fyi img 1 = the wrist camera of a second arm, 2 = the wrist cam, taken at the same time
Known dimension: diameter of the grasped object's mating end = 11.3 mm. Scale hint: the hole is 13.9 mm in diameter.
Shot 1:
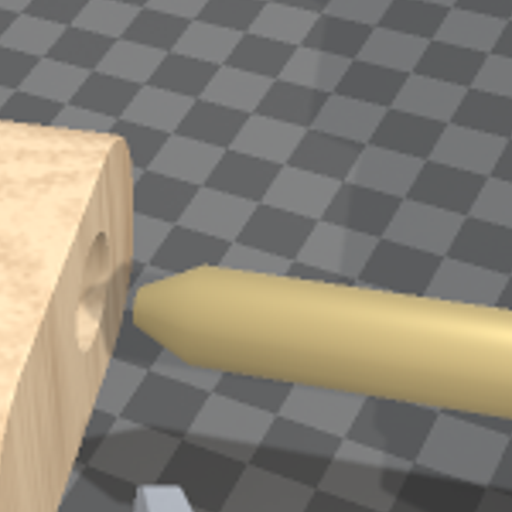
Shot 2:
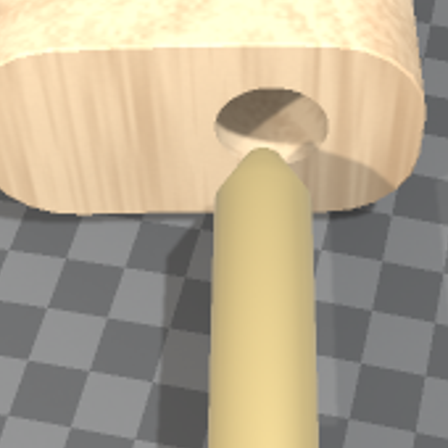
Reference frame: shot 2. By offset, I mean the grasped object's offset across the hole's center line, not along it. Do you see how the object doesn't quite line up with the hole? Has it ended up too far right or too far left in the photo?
It's ended up too far left.
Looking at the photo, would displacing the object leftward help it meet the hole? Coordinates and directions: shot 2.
No
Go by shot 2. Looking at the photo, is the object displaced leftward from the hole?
Yes
